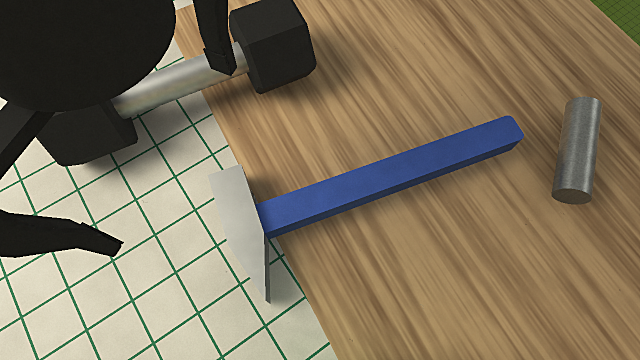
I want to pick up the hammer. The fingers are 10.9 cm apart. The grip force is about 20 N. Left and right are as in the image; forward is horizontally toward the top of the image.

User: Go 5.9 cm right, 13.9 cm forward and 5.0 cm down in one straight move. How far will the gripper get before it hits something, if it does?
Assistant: About 7.8 cm
